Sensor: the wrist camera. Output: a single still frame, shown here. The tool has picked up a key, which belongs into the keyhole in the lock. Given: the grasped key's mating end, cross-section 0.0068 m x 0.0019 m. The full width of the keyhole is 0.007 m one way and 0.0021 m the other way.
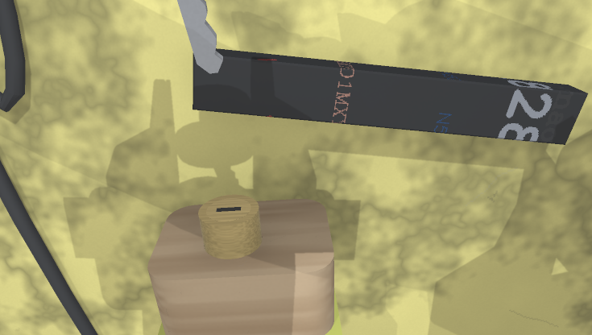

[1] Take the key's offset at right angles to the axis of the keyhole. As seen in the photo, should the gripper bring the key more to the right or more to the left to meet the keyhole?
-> It should bring it more to the left.
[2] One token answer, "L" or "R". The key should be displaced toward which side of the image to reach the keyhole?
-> L
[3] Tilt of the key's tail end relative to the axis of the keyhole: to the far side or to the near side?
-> near side
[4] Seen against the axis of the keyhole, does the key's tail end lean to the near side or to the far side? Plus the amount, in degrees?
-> near side, 19.0°
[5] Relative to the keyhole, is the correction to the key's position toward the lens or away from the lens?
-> Toward the lens
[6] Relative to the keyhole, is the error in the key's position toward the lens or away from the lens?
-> Away from the lens
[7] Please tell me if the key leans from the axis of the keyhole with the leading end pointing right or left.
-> right
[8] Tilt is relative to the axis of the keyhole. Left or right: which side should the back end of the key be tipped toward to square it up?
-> Right
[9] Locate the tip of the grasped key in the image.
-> [214, 71]
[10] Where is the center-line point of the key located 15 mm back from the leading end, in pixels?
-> [197, 11]
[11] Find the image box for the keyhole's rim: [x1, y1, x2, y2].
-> [215, 206, 241, 212]
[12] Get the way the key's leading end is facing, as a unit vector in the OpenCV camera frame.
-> [0.13, 0.65, 0.75]
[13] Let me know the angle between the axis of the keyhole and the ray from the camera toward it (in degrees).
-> 59.8°
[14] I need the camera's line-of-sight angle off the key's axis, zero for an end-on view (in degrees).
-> 58.9°
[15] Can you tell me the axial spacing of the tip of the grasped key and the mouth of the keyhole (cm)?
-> 3.83 cm
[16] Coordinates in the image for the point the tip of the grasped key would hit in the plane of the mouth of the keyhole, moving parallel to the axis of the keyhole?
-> [232, 205]
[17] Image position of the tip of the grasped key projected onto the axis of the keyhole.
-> [209, 73]
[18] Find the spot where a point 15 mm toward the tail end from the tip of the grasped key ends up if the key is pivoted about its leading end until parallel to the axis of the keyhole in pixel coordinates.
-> [205, 4]
